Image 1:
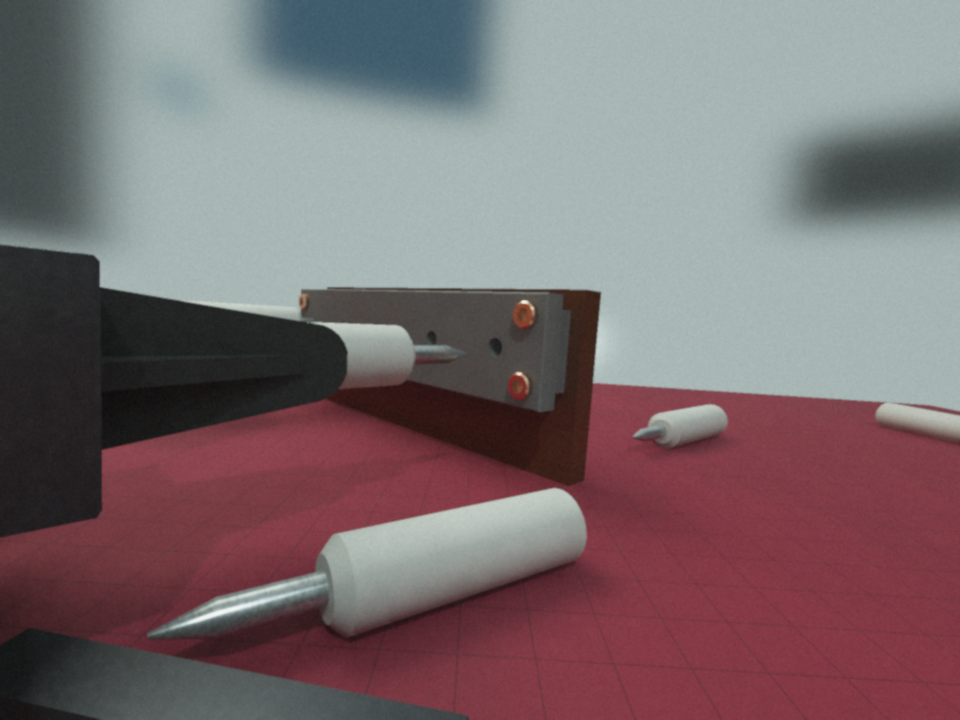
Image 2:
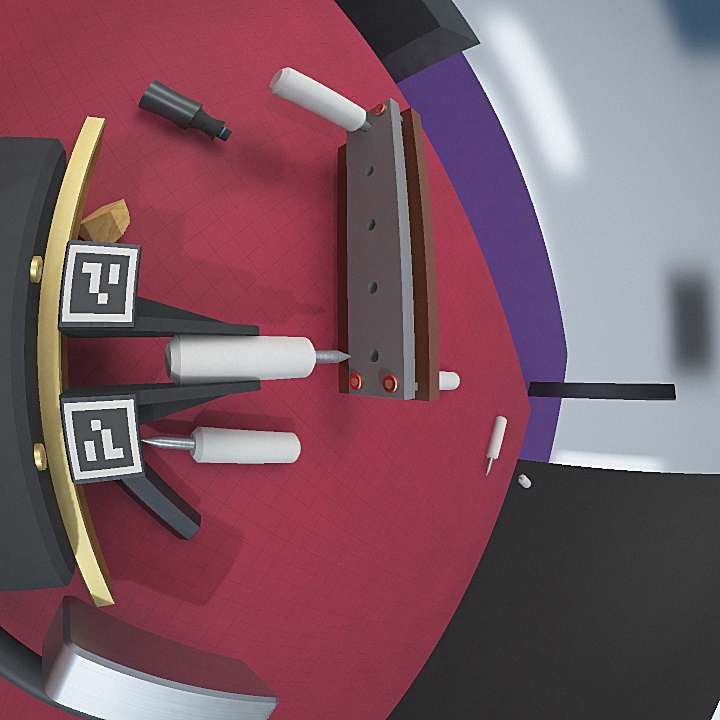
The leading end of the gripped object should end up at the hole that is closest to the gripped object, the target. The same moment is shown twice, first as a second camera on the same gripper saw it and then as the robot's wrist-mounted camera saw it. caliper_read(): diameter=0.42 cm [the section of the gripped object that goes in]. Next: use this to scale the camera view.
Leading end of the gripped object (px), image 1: (465, 354)
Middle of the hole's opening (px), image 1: (495, 347)
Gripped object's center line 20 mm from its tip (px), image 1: (396, 355)
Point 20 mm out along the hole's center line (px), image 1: (435, 347)
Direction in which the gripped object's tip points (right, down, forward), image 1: [0.70, -0.02, 0.71]
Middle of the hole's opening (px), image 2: (373, 355)
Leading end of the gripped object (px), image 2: (350, 356)
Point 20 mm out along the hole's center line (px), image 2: (332, 356)
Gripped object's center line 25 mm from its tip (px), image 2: (290, 357)
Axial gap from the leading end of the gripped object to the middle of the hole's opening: 11 mm
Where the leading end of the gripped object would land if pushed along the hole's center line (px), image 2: (370, 356)
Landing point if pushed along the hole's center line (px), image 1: (495, 353)
